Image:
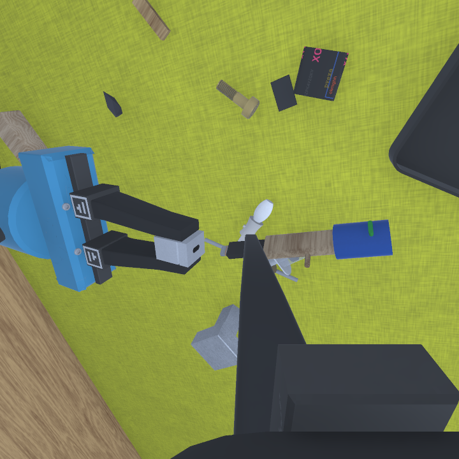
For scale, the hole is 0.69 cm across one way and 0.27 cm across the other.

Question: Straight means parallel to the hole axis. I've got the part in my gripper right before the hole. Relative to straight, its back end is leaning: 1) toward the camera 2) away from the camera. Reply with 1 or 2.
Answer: 1
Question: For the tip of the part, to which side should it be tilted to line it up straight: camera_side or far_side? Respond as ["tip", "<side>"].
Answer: ["tip", "camera_side"]
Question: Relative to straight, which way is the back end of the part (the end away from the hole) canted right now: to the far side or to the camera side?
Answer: Camera side
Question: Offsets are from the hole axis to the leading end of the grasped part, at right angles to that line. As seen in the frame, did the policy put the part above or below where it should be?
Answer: Above
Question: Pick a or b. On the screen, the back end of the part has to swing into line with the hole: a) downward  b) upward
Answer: a
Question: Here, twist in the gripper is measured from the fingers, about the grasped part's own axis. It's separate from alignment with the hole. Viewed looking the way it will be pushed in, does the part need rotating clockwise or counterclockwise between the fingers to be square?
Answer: clockwise
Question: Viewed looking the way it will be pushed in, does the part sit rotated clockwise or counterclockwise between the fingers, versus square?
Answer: counterclockwise
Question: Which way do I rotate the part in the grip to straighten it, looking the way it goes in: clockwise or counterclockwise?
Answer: clockwise
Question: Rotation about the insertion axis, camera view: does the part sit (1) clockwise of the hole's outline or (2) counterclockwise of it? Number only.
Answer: 2
